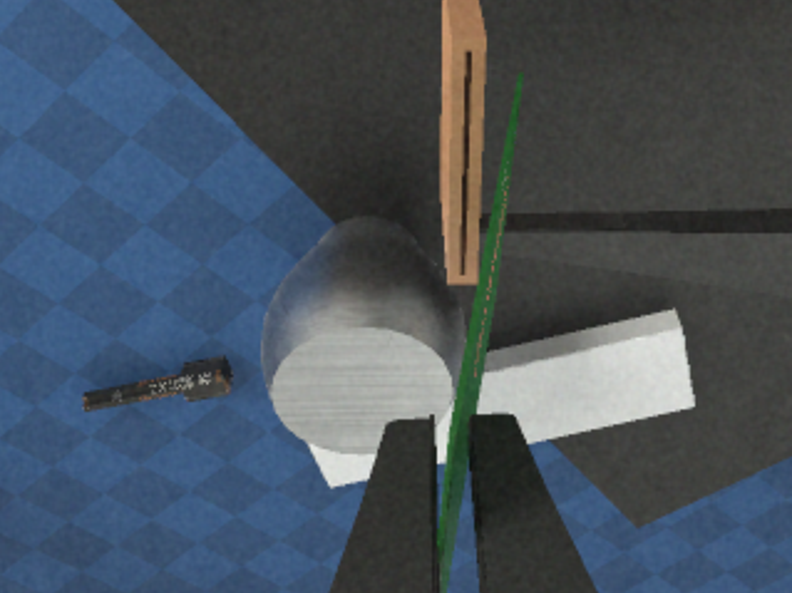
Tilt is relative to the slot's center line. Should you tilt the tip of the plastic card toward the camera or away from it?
toward

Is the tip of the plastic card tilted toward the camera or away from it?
away

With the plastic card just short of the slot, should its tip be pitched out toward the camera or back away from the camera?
Out toward the camera

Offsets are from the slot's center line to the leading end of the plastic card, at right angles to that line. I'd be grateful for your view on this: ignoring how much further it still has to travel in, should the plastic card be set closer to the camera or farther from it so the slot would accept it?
closer

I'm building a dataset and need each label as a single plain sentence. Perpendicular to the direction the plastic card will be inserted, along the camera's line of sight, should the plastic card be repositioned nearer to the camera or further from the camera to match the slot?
It should be repositioned nearer to the camera.

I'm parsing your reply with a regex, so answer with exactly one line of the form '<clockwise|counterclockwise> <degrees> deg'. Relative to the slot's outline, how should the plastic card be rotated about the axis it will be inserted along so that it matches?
counterclockwise 3 deg

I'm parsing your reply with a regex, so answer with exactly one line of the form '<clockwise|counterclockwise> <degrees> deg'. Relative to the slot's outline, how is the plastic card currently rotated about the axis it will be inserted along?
clockwise 3 deg

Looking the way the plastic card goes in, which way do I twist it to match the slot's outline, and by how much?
Counterclockwise, 3°

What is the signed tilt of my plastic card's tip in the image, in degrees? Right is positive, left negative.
12°

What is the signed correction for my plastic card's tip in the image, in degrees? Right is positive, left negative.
-12°

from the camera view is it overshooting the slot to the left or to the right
to the right

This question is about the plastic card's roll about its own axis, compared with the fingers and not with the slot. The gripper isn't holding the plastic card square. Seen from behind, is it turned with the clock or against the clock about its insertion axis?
It's turned with the clock.

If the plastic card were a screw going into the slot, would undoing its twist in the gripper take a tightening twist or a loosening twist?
It would take a loosening twist of 6 degrees.
